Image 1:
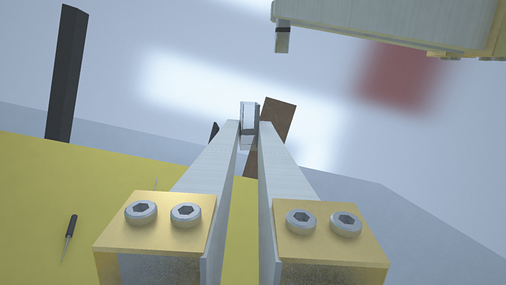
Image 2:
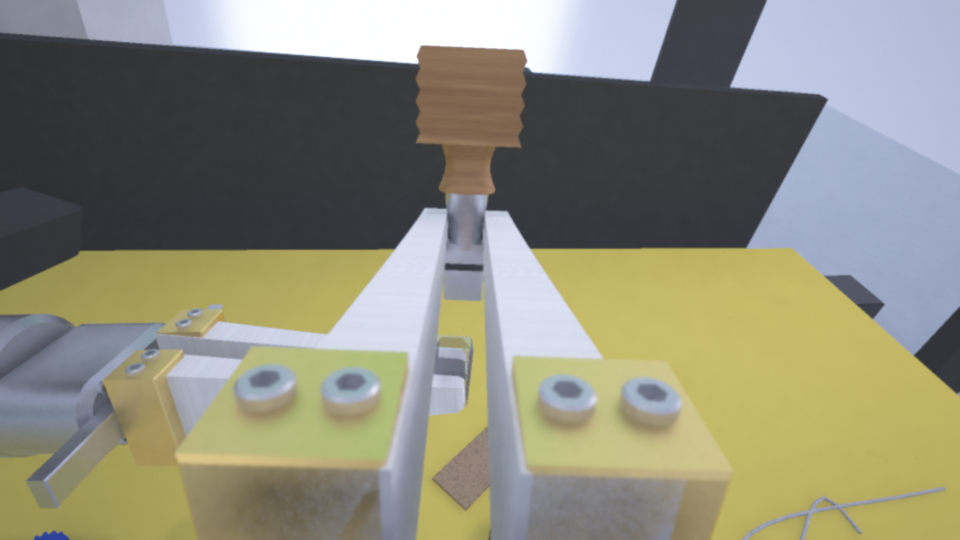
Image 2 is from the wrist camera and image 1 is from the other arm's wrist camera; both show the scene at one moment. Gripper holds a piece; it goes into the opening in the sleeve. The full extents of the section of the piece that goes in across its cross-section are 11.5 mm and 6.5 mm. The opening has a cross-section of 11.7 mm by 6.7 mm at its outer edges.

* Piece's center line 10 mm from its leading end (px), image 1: (282, 32)
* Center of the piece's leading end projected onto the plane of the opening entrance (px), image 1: (277, 103)
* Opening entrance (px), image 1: (249, 102)
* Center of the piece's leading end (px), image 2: (462, 295)
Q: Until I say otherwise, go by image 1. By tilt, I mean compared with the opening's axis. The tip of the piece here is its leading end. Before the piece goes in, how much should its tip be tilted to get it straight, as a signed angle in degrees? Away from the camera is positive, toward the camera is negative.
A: -3°
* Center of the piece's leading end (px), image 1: (280, 53)
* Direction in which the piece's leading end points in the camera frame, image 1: [-0.05, 0.95, 0.30]
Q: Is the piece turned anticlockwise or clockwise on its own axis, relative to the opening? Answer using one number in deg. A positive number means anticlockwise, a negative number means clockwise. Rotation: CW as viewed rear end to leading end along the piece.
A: -5
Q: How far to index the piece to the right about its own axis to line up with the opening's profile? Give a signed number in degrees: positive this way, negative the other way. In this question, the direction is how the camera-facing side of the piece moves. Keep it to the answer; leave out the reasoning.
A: 5
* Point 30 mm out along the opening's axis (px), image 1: (252, 42)
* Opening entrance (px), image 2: (452, 342)
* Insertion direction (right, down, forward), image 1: [-0.04, 0.97, 0.24]
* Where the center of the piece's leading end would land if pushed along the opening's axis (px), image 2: (455, 367)
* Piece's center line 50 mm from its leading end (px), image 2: (469, 124)
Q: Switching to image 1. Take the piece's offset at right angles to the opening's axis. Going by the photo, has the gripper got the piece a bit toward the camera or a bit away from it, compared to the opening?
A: A bit away from the camera, 3 mm.
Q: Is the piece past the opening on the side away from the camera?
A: Yes
